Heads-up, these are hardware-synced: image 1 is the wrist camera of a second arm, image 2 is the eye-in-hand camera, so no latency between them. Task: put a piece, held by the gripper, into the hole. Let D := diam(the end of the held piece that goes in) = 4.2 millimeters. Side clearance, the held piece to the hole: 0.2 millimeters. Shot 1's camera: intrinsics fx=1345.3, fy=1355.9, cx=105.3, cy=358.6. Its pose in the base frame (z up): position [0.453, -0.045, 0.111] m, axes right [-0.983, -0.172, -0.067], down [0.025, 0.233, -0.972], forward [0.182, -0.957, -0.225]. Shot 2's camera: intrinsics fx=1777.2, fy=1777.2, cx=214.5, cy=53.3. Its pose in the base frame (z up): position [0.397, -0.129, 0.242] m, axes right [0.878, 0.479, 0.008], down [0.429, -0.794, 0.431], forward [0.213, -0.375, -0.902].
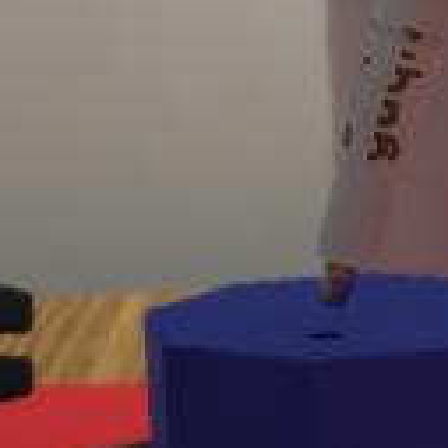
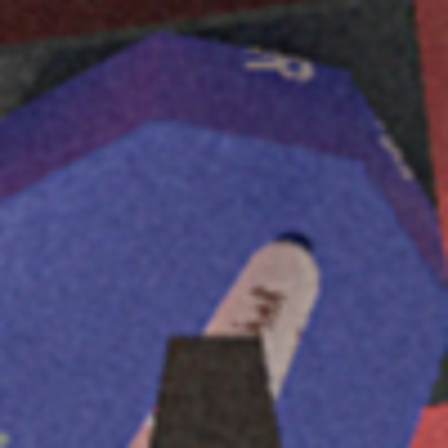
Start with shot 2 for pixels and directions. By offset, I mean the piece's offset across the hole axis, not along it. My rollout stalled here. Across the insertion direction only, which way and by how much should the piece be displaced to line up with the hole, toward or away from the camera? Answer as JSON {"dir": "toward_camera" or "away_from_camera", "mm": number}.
{"dir": "away_from_camera", "mm": 1.4}

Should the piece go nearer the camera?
No

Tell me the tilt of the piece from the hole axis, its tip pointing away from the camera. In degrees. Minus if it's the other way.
+13

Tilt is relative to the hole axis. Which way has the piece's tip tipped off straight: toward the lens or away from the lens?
Away from the lens, by 13°.
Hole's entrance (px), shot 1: (325, 335)
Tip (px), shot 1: (331, 303)
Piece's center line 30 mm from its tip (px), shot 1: (398, 68)
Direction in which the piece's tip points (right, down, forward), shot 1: [-0.21, 0.92, 0.34]
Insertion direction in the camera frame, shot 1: [0.07, 0.97, 0.22]
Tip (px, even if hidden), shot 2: (292, 259)
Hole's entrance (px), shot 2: (292, 248)
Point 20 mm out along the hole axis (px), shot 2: (301, 353)
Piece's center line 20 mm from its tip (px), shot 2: (257, 327)
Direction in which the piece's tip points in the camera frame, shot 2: [0.21, -0.23, 0.95]
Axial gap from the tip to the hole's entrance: 4.5 mm
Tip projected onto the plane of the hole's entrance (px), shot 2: (290, 237)
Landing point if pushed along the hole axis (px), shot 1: (332, 337)
